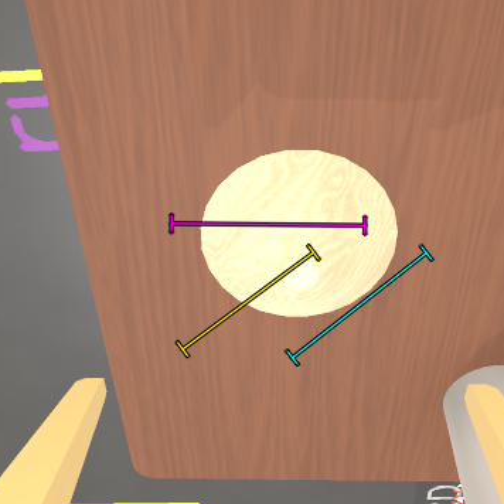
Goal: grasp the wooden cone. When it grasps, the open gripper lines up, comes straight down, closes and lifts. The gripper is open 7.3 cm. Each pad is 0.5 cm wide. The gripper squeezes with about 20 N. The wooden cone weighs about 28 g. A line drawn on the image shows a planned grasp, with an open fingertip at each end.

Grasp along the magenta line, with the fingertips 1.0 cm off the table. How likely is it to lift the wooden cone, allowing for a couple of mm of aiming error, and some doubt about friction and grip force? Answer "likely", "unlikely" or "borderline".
unlikely
